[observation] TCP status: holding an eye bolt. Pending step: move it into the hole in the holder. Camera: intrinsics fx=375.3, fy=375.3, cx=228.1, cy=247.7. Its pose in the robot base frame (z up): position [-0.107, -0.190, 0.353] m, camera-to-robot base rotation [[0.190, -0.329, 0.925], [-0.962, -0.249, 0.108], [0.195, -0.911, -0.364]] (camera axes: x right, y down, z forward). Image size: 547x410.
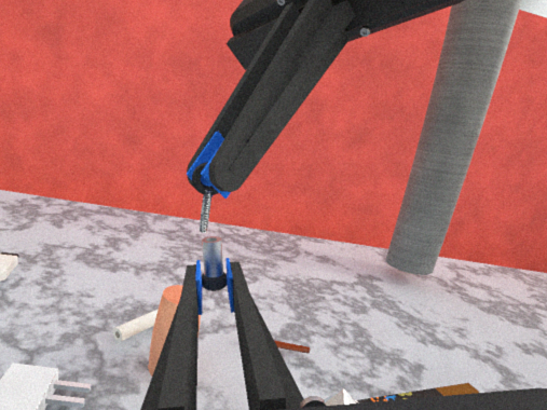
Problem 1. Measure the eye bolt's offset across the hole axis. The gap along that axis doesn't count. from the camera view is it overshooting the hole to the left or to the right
to the left

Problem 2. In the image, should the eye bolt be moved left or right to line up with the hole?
Right

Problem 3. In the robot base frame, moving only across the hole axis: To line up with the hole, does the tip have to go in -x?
yes

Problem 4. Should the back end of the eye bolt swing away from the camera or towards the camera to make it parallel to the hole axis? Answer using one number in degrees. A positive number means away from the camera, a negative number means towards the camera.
20.5

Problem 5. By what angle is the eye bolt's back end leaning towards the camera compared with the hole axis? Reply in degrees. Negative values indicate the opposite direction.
20.5

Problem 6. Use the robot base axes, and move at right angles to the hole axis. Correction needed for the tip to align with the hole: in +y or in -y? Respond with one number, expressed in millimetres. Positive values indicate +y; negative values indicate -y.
-5.1

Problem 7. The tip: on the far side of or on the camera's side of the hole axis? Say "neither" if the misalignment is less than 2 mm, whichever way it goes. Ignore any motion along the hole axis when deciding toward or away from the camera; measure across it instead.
far side

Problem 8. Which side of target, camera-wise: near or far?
Far.

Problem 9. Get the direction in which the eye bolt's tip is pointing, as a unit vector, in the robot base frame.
[0.31, 0.02, -0.95]

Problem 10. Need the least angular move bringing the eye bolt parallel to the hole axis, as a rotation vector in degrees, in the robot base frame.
[-15, 16, -4]

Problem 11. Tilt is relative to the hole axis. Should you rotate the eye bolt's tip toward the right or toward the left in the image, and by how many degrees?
Toward the right, 9.4°

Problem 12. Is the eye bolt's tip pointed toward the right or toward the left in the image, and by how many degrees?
Toward the left, 9.4°

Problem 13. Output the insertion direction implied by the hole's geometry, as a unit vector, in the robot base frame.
[0.02, -0.24, -0.97]
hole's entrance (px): (211, 239)
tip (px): (203, 230)
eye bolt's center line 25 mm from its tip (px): (208, 185)
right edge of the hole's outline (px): (217, 239)
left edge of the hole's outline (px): (206, 239)
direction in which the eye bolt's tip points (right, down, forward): [-0.15, 0.76, 0.63]
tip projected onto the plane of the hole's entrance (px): (203, 235)
